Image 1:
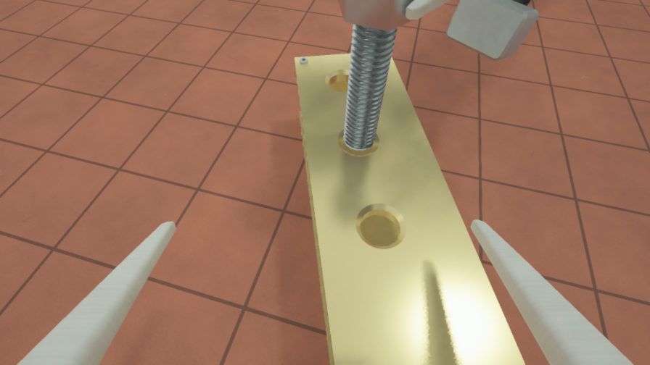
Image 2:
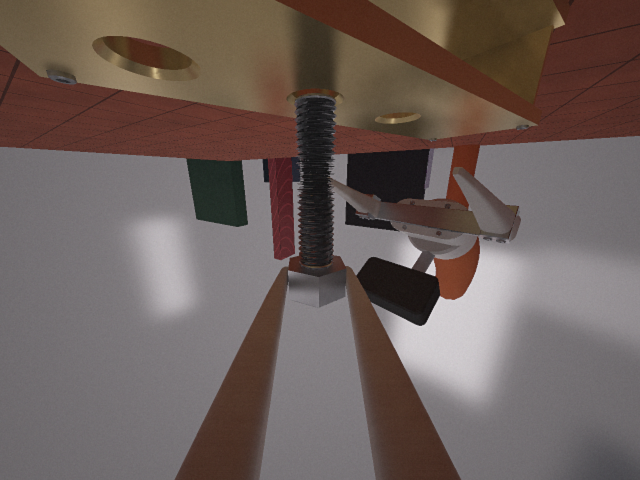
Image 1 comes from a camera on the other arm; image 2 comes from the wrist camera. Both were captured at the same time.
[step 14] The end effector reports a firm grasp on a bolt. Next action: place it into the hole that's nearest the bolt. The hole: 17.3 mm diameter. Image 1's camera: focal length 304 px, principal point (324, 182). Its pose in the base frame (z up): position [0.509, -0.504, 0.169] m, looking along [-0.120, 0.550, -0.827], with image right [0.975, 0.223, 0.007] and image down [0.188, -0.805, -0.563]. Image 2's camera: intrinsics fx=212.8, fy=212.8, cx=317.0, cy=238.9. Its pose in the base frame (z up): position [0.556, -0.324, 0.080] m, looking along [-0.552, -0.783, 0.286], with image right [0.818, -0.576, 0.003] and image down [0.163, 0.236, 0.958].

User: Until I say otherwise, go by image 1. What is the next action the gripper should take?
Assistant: It's lined up and straight, so slide it straight in.
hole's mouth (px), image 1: (358, 140)
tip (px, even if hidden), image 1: (358, 140)
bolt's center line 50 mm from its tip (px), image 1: (371, 49)
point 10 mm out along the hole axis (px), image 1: (360, 126)
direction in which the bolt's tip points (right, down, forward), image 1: [-0.01, 0.56, 0.83]
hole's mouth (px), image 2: (315, 99)
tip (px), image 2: (315, 100)
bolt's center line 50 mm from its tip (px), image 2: (316, 231)
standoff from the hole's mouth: 0.2 mm
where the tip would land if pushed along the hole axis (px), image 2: (315, 99)
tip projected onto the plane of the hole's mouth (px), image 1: (358, 140)
